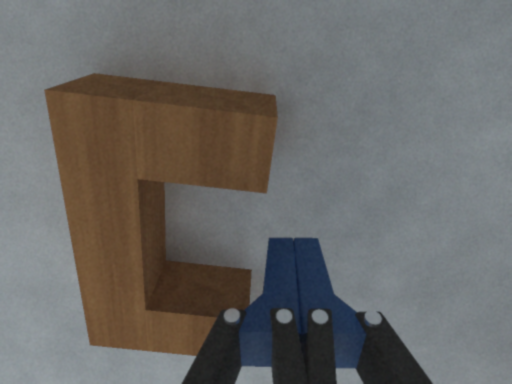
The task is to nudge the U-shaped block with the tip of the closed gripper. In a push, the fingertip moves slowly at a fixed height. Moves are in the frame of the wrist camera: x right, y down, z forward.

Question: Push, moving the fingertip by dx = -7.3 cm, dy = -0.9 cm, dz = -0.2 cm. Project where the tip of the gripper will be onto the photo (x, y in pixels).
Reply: [106, 233]

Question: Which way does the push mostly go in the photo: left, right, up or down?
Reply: left

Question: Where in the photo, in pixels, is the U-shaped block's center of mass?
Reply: [159, 228]

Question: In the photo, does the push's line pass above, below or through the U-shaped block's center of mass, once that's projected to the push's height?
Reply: Through it

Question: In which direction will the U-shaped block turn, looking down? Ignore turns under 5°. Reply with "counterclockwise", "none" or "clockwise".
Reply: none

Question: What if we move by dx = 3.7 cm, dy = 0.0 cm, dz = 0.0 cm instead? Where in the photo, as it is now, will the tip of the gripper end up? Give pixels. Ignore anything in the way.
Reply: [386, 255]

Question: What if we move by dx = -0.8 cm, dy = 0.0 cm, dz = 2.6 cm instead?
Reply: [270, 244]
